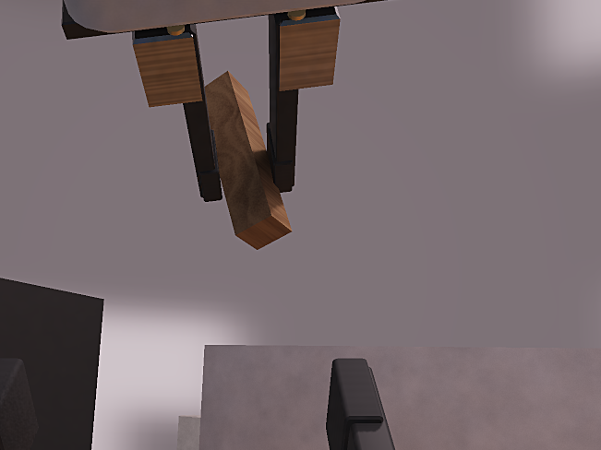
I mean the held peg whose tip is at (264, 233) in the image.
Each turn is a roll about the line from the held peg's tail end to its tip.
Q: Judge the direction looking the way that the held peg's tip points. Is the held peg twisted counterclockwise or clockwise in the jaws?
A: Clockwise
